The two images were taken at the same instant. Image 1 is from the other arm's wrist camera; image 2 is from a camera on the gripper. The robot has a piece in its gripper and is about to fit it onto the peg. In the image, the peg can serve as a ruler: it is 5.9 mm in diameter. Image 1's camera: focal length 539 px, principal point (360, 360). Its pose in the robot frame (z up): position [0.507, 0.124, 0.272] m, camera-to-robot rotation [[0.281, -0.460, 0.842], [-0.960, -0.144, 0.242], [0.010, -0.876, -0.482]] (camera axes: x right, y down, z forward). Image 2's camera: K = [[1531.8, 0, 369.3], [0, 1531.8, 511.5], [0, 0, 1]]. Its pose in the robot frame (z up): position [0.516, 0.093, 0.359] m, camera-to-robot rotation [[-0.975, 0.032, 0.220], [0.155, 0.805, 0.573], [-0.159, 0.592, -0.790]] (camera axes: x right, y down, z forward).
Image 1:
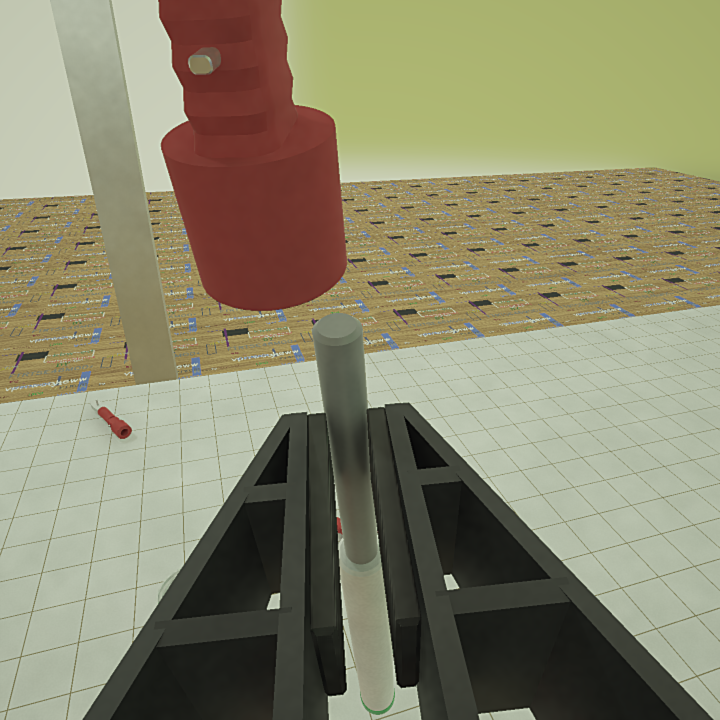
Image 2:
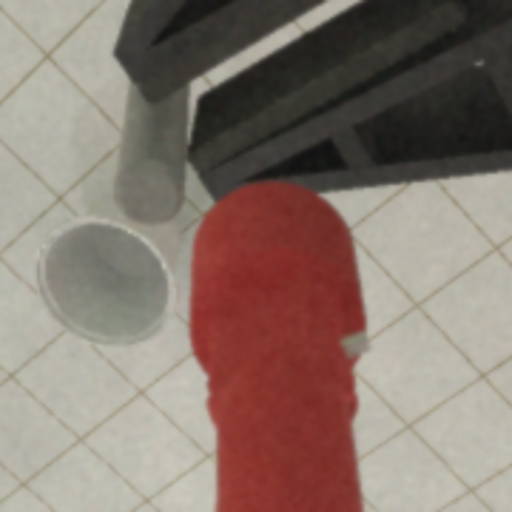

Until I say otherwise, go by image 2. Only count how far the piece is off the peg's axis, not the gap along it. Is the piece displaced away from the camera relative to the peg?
No
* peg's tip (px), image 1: (336, 325)
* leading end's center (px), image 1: (275, 269)
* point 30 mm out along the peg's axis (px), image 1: (303, 25)
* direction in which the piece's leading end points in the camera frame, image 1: [0.06, 0.74, 0.67]
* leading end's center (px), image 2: (273, 257)
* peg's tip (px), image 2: (148, 195)
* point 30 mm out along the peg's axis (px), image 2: (131, 374)
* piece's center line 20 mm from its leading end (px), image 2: (282, 390)
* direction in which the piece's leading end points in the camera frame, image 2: [-0.08, -0.57, 0.82]
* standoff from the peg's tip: 14 mm
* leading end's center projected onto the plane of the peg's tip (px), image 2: (269, 187)
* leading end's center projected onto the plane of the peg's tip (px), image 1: (296, 382)
